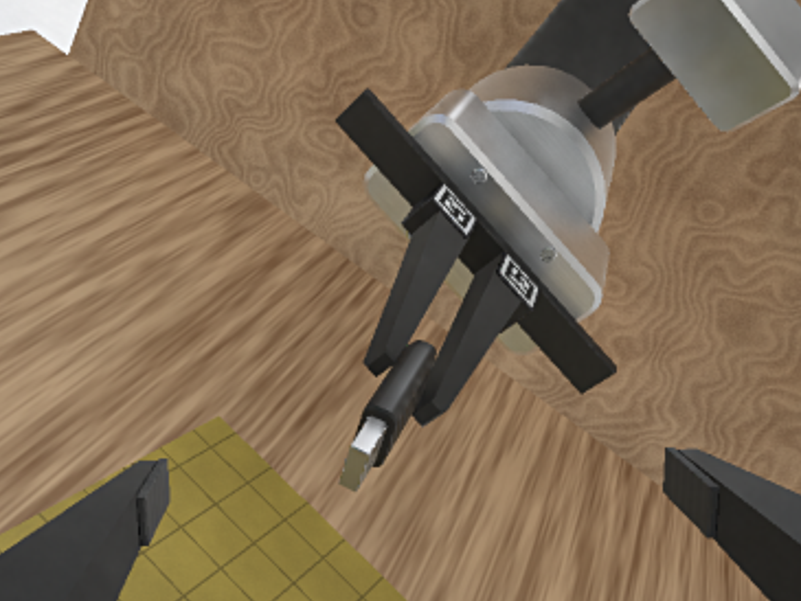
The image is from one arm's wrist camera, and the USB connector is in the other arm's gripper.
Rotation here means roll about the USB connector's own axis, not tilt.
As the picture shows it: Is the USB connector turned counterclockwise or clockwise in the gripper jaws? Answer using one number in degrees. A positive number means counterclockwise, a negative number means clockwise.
29
